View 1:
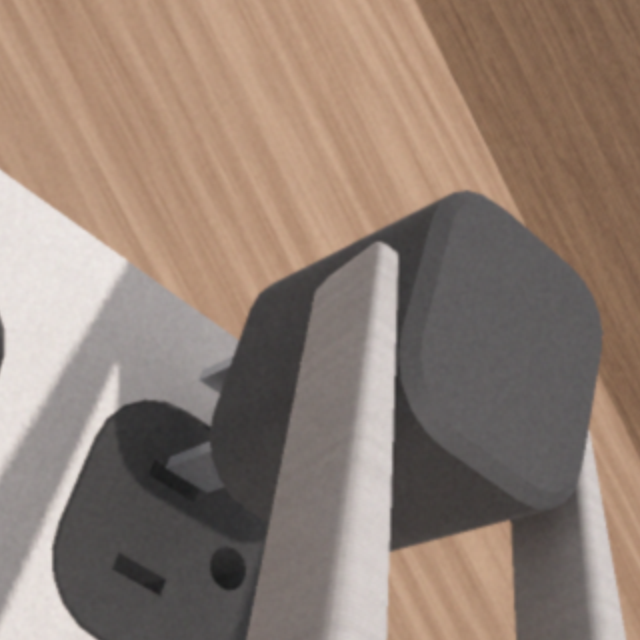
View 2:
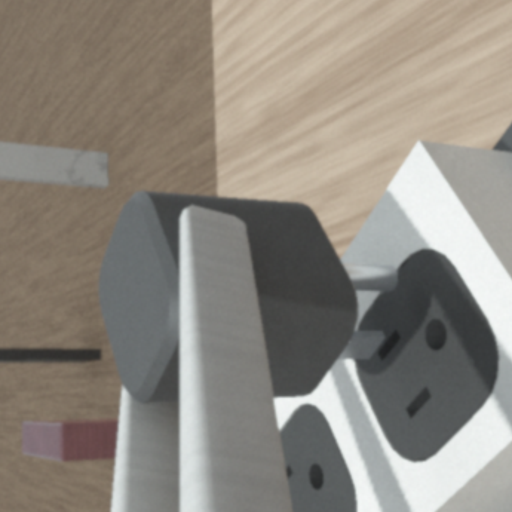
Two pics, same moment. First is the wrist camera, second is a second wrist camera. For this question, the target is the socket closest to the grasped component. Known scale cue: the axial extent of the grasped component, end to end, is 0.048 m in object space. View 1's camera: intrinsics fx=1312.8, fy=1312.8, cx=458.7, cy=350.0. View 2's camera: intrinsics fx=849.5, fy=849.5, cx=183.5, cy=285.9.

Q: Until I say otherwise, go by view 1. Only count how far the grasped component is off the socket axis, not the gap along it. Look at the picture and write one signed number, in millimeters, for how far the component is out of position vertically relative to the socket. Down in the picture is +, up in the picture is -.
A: -9 mm
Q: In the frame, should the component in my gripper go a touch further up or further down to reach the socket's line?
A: down
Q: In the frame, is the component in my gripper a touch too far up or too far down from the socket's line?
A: up
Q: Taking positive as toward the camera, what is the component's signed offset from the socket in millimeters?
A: -9 mm
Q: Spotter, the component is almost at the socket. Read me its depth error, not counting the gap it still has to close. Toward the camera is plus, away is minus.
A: -9 mm
